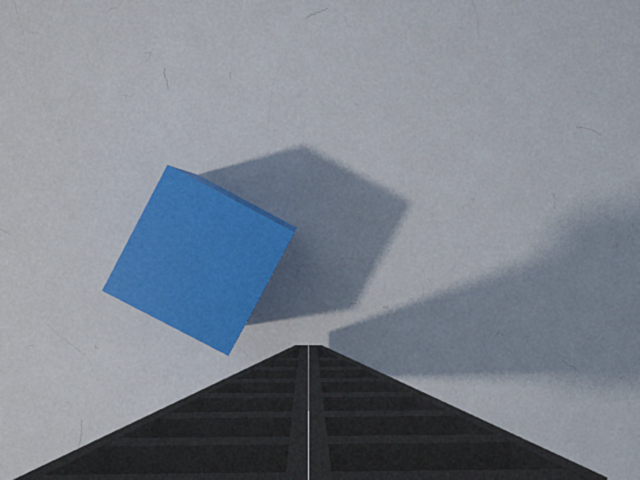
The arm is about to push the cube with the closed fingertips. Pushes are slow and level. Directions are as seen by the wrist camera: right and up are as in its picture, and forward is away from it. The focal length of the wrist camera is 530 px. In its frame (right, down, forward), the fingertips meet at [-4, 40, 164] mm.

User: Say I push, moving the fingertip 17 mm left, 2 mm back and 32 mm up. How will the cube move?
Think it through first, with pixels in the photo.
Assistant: The push goes from [308, 368] to [252, 264].
In the photo, it goes mostly up.
The center of mass is at [211, 255]. Projected to the push's height, it's at [215, 253].
The push's line passes right of the center of mass.
Pushing up, right of the center of mass, turns it counterclockwise.
Answer: It slides, and turns counterclockwise by about 15° (seen from above).
